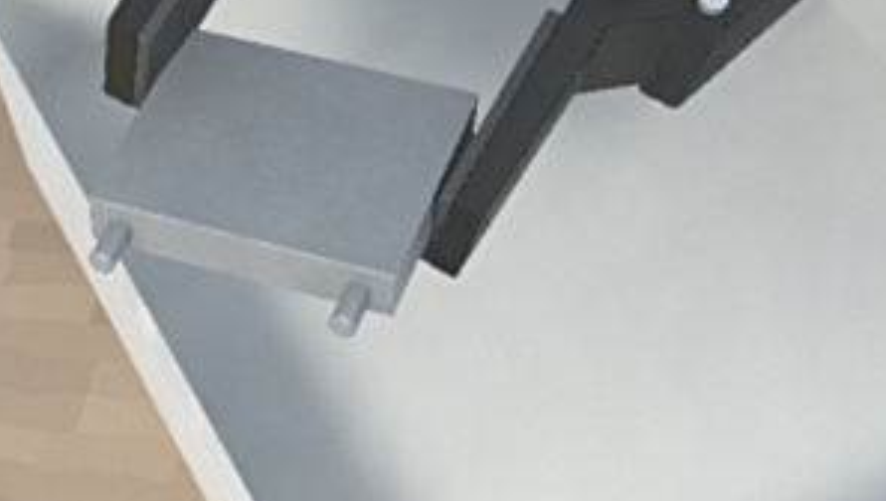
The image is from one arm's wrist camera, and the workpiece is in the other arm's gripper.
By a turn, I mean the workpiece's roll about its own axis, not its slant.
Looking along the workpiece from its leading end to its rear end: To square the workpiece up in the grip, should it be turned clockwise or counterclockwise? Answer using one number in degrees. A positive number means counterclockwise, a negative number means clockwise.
-13
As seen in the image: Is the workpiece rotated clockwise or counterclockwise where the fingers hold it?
Counterclockwise
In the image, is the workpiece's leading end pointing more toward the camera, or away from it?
Toward
